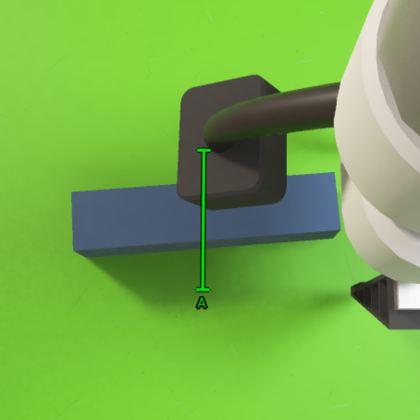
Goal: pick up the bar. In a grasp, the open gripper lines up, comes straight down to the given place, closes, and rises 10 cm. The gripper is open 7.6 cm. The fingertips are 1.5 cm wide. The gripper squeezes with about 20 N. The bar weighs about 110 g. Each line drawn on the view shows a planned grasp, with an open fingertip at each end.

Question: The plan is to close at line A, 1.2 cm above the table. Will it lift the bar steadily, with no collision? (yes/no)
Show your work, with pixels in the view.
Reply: Open fingertips: (203, 150) and (202, 289)
Way in: clear.
The fingers overlap it by 1.9 cm from their tips.
Width at the pads: 3.0 cm
Once gripped, the pads press on it head-on.
Weight: about 110 g
Center of mass: (206, 216), 0.2 cm horizontally from the middle of where it's gripped
The pads can hold that.
Answer: yes
